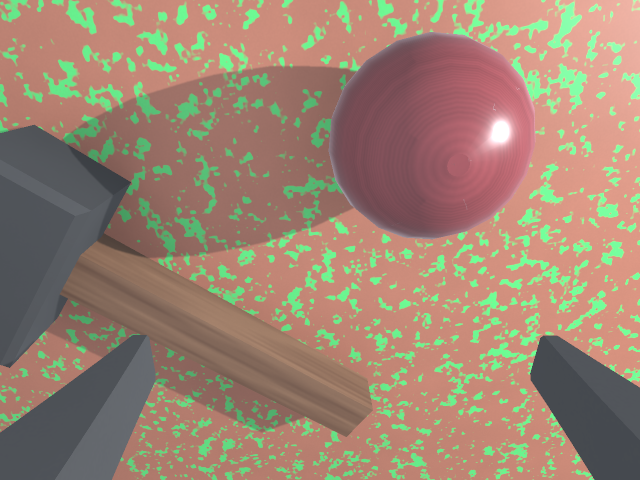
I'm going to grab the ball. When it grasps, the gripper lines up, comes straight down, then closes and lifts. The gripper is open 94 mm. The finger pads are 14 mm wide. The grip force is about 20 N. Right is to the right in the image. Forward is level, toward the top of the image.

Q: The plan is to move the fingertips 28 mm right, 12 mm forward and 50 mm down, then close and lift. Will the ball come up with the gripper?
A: No

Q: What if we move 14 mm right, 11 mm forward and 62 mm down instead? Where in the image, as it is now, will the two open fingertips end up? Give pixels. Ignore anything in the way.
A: (242, 221) and (495, 223)

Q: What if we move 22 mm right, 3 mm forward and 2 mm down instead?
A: (242, 339) and (620, 339)

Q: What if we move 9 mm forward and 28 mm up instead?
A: (87, 421) and (625, 418)
